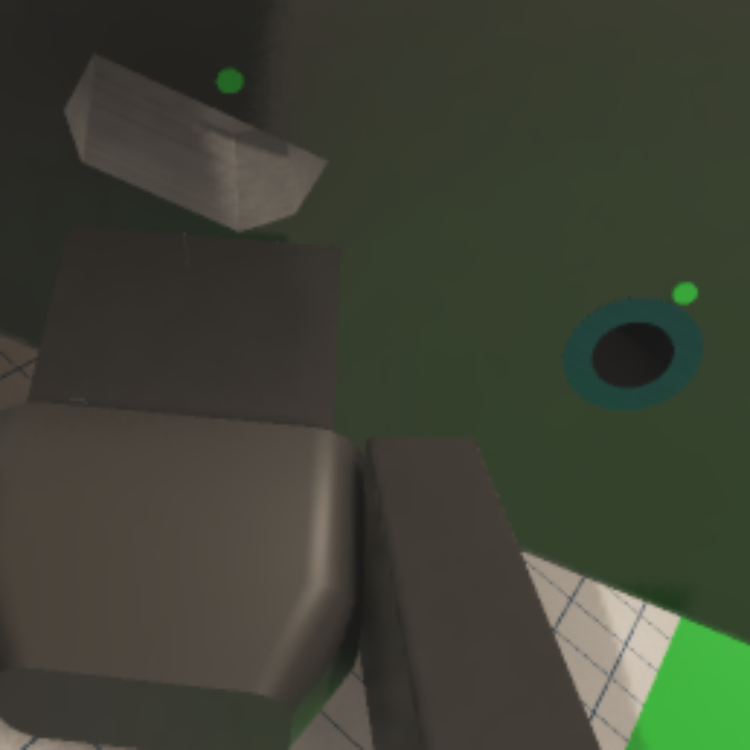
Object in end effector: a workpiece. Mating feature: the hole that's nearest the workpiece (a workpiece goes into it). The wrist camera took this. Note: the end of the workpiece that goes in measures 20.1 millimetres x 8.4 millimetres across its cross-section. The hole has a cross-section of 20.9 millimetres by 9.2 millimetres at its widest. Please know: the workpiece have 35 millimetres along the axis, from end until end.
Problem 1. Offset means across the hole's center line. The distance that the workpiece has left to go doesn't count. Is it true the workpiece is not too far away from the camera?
No

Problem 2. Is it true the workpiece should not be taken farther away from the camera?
Yes

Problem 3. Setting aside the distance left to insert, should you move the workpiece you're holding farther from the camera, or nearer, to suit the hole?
Nearer

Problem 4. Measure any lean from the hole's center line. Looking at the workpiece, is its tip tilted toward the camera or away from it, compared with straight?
toward

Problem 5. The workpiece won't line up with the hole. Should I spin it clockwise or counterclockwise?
Spin it 26° clockwise.

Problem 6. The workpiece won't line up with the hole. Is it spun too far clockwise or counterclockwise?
It's spun 26° too far counterclockwise.

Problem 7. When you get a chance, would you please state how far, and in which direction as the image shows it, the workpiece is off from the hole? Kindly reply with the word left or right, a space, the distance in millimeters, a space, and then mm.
right 1 mm

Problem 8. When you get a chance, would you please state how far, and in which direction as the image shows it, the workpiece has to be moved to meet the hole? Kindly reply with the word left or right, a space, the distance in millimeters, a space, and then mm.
left 1 mm

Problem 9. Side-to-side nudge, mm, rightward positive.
-1 mm

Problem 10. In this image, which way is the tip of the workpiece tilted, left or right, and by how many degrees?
Right, 6 degrees

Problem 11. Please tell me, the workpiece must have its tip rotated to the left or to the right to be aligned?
To the left.

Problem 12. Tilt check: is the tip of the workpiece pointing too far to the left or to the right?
right
